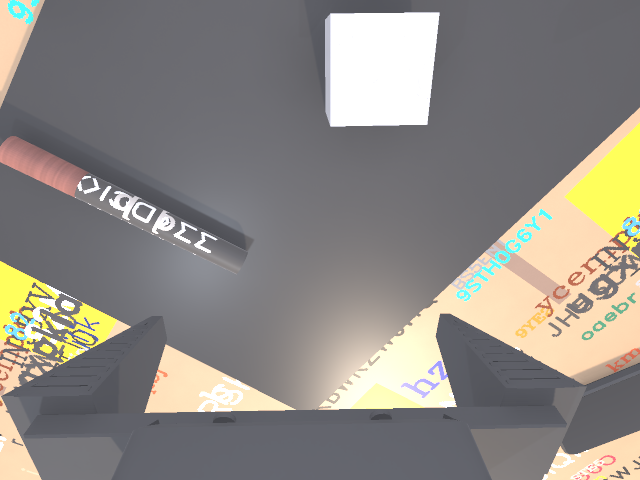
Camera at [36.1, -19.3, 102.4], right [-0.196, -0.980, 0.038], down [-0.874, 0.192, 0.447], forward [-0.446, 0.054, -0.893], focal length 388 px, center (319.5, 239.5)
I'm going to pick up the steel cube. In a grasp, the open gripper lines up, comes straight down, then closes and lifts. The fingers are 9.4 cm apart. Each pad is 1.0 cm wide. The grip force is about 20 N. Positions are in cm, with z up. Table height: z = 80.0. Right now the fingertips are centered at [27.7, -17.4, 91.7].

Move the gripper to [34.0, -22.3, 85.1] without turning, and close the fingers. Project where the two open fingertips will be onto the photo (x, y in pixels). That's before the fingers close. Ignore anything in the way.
[272, 82] and [495, 86]

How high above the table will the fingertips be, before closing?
5.1 cm

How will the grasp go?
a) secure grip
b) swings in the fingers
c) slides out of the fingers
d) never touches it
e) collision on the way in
d

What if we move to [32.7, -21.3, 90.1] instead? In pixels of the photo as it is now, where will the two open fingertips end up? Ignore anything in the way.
[241, 146] and [532, 149]

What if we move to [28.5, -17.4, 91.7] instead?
[155, 309] and [436, 306]

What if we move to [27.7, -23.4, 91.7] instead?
[337, 295] and [612, 293]
